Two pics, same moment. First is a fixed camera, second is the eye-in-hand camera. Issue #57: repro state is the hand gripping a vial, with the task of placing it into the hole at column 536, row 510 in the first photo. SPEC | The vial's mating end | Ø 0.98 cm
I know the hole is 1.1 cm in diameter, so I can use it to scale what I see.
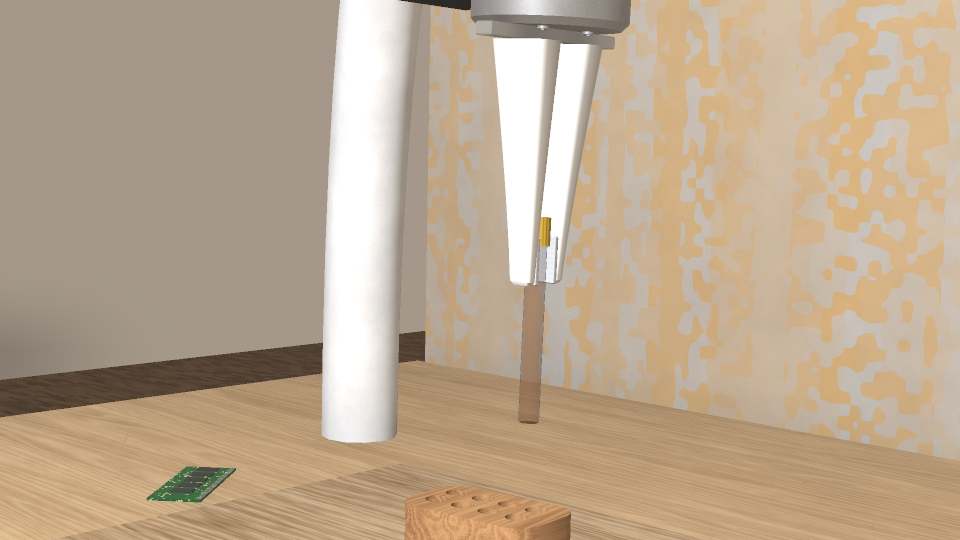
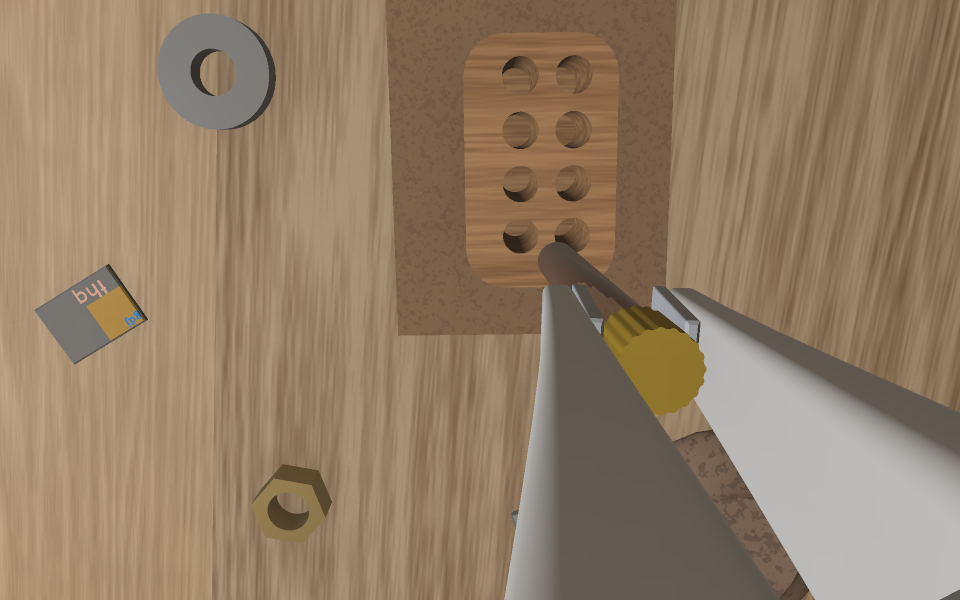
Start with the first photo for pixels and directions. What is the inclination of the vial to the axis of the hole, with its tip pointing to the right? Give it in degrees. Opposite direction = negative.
-1
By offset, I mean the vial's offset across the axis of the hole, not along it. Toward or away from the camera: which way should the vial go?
Away from the camera
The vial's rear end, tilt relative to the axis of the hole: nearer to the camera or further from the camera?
further
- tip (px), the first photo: (528, 422)
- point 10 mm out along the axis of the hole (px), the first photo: (537, 489)
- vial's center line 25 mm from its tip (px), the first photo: (531, 368)
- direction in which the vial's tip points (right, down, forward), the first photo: [-0.04, 1.00, 0.05]
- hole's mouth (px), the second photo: (572, 235)
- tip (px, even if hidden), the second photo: (556, 260)
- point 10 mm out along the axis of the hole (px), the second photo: (576, 239)
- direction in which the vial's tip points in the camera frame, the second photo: [-0.05, -0.21, 0.98]
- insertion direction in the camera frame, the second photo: [0.00, -0.21, 0.98]
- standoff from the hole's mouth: 43.6 mm
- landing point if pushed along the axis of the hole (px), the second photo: (543, 237)
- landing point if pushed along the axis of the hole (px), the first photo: (526, 514)
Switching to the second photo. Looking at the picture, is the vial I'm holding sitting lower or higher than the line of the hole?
lower
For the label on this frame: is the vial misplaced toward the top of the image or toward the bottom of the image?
Bottom
